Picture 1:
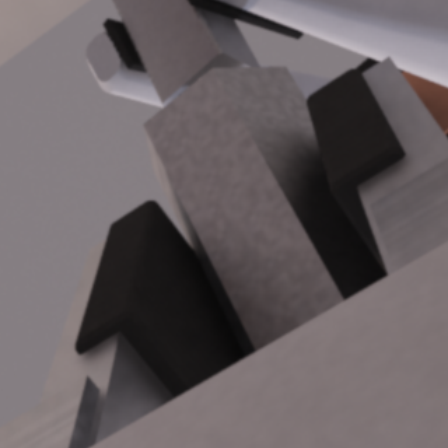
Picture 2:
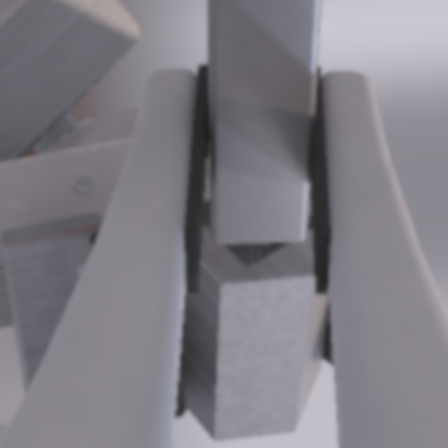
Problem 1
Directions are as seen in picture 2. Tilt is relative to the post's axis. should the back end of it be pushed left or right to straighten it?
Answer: right
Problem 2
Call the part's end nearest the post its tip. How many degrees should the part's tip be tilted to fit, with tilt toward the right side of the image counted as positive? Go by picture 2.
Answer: -2°
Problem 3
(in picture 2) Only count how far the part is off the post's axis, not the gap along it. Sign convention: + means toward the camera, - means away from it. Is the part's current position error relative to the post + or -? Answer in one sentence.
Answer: The error is -.
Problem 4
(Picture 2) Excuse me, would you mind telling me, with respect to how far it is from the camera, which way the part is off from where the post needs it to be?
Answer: Too far from the camera
